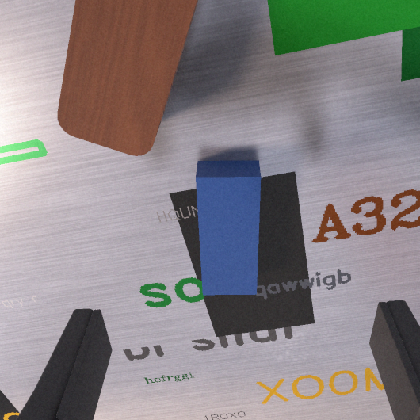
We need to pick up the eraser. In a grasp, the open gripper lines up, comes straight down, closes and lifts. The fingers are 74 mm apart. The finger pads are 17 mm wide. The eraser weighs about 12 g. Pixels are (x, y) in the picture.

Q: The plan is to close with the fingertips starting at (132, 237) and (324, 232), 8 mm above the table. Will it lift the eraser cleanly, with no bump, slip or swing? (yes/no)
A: yes
